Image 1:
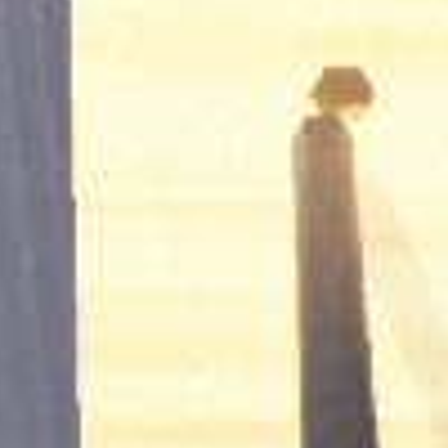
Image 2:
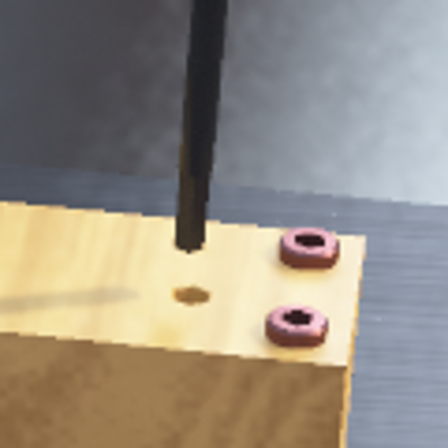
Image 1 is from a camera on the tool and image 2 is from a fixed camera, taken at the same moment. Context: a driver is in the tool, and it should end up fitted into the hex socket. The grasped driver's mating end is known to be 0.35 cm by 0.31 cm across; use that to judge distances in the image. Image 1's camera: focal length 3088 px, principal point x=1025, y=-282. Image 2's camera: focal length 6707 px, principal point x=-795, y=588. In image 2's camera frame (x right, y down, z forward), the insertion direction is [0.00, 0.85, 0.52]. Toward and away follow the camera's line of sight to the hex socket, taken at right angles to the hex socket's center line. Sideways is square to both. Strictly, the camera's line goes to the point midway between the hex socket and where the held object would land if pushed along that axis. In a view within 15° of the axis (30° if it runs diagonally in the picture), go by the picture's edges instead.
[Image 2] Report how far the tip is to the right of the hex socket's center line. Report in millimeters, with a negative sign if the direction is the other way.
-0.6
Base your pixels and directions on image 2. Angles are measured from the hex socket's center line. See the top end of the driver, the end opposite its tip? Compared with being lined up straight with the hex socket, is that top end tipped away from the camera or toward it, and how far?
Toward the camera, 10 degrees.
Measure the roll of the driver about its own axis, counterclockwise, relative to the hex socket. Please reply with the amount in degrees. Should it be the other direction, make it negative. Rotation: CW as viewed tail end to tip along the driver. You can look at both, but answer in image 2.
3
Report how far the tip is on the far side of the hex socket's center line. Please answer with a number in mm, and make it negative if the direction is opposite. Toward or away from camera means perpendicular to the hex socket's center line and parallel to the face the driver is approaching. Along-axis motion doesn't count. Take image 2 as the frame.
0.5
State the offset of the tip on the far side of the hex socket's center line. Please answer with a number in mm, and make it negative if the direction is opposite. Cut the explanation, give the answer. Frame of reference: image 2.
0.5
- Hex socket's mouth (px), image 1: x=343, y=96
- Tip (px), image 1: x=321, y=136
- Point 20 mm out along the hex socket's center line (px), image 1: x=289, y=212
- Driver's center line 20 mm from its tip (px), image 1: x=328, y=255
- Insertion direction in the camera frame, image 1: [-0.07, -0.20, 0.98]
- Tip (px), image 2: x=189, y=244
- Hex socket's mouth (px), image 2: x=191, y=295
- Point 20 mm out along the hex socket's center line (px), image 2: x=205, y=122
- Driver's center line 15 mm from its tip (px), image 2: x=199, y=127
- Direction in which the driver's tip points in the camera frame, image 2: [0.03, 0.75, 0.66]
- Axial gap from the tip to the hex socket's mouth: 5.6 mm
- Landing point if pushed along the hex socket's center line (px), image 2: x=185, y=292
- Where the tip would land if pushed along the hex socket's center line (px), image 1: x=335, y=106
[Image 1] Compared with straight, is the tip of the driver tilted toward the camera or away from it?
The tip is tilted 4° away from the camera.
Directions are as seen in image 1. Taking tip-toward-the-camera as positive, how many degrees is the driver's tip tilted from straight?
-4 degrees
